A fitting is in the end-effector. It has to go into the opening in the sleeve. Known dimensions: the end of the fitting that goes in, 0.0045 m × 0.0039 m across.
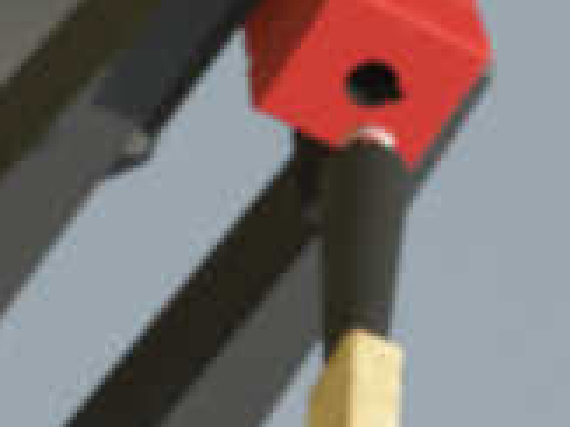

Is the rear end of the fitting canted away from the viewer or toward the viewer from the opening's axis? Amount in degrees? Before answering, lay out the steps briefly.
Tip at [366, 145]
30 mm back along its center line: [352, 394]
If it were straight, that would be at [418, 424]
The difference has a component of 38.2 px toward the viewer
At about 11.79 px/mm, that's 38.2 / 11.79 = 3.2 mm
Its rear end leans asin(3.2 / 30) = 6° that way, so its tip points away from the viewer
Answer: 6° toward
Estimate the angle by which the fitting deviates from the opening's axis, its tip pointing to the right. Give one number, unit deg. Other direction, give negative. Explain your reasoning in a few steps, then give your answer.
Tip at [366, 145]
30 mm back along its center line: [352, 394]
If it were straight, that would be at [418, 424]
The difference has a component of 58.6 px to the left
At about 16.25 px/mm, that's 58.6 / 16.25 = 3.6 mm
Its rear end leans asin(3.6 / 30) = 7° that way, so its tip points to the right
Answer: +7
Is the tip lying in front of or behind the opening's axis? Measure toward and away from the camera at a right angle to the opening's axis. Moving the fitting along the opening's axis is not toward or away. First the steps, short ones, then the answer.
Tip at [366, 145], opening at [371, 84]
Gap along the axis ≈ 8.7 mm
Pushed straight in, it lands at [354, 79]
Its miss has a component of 8.0 px toward the viewer
Scale that way ≈ 11.05 px/mm
Offset = 8.0 / 11.05 = 0.7 mm
Answer: In front
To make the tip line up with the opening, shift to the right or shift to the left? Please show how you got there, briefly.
Tip at [366, 145], opening at [371, 84]
Gap along the axis ≈ 8.7 mm
Pushed straight in, it lands at [354, 79]
Its miss has a component of 16.1 px to the left
Scale that way ≈ 12.95 px/mm
Offset = 16.1 / 12.95 = 1.2 mm
Answer: Right
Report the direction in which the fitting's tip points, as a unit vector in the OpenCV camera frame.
[0.02, -0.64, 0.77]
